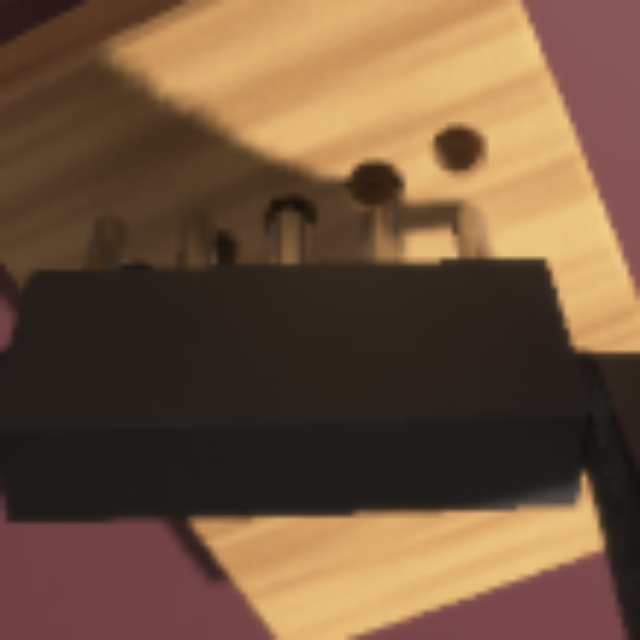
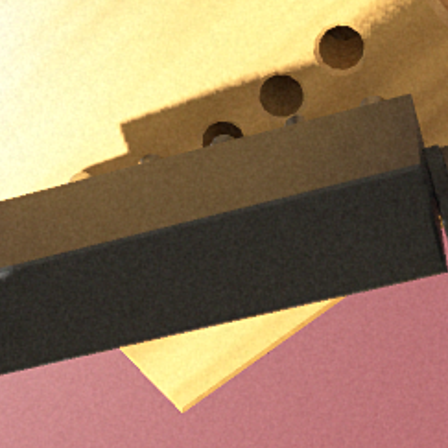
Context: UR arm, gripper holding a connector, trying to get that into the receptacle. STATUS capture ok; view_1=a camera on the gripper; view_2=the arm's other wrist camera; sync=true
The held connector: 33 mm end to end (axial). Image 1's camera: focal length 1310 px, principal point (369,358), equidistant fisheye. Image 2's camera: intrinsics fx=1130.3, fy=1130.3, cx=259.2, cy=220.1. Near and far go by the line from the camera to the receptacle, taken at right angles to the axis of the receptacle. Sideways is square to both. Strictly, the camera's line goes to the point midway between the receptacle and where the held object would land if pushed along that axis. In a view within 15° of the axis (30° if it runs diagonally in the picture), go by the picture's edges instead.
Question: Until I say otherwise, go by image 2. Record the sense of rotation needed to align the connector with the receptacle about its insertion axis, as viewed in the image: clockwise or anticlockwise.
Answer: anticlockwise

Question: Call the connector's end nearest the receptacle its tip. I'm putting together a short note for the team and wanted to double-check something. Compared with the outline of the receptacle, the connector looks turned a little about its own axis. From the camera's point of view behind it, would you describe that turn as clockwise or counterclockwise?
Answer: Clockwise

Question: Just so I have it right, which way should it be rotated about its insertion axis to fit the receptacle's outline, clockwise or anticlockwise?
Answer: Anticlockwise
